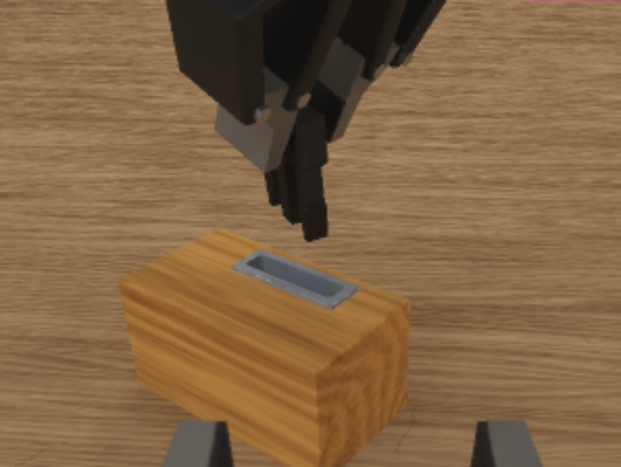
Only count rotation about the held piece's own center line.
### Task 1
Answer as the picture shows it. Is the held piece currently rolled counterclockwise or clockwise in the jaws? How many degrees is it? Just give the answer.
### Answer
clockwise, 26°
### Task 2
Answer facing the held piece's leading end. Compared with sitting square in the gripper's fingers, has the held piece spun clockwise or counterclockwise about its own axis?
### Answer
counterclockwise
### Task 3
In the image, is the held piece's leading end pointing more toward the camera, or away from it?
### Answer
away
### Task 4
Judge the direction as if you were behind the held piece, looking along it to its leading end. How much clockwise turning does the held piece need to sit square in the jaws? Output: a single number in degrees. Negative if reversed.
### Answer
-26
